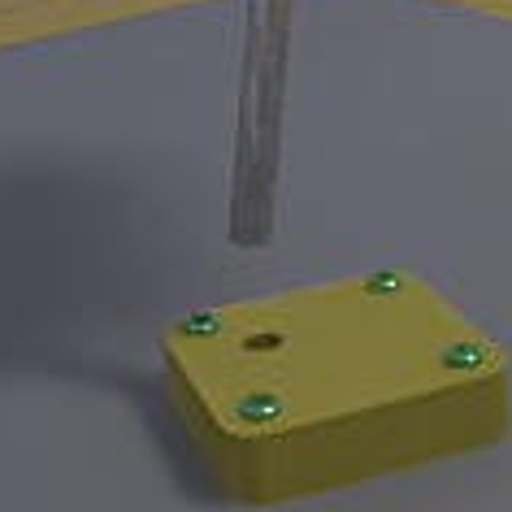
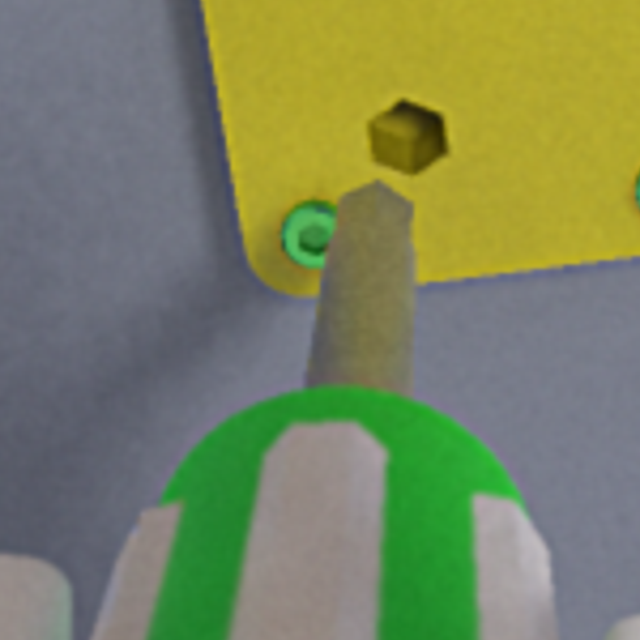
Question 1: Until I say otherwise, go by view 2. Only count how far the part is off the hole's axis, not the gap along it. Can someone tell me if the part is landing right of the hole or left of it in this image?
It's landing left of it.

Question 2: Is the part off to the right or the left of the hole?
It's off to the left.

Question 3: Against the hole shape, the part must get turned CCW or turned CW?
CCW

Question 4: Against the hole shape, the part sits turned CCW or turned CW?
CW

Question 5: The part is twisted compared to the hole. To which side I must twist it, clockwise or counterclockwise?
Counterclockwise

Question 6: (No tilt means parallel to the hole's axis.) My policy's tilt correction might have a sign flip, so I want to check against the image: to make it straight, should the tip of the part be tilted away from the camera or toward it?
The tip should be tilted toward the camera.
